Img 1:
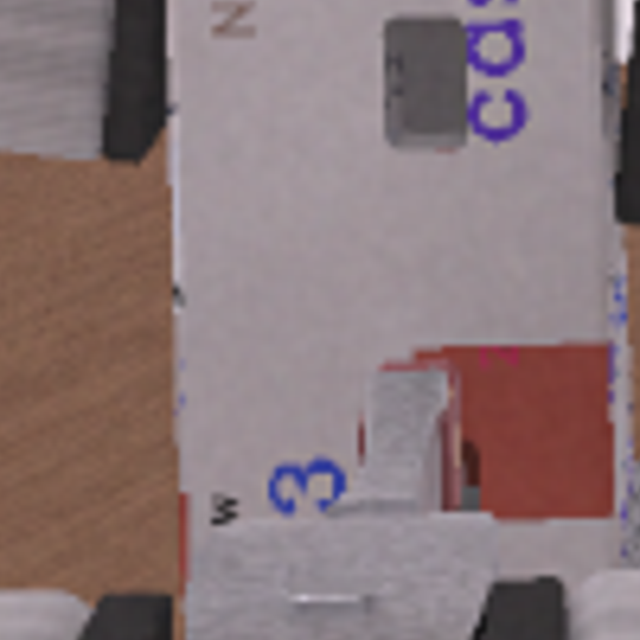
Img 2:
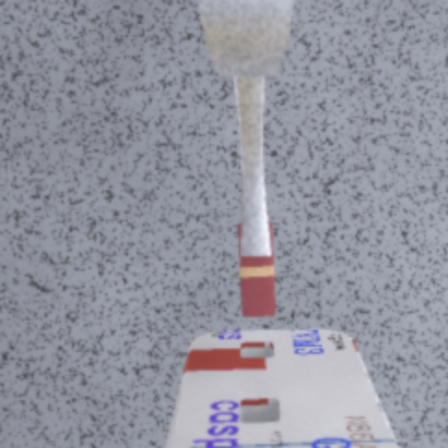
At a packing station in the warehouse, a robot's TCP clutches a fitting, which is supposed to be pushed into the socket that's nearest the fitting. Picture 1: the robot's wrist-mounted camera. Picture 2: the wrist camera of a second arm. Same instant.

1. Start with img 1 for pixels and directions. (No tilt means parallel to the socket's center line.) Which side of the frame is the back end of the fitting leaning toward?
Right
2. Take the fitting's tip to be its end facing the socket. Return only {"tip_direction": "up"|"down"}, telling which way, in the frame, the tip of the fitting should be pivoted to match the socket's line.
{"tip_direction": "down"}
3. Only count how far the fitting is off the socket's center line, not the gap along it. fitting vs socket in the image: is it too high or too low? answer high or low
high
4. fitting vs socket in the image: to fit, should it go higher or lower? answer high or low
low
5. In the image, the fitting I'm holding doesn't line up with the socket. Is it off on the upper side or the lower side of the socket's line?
upper
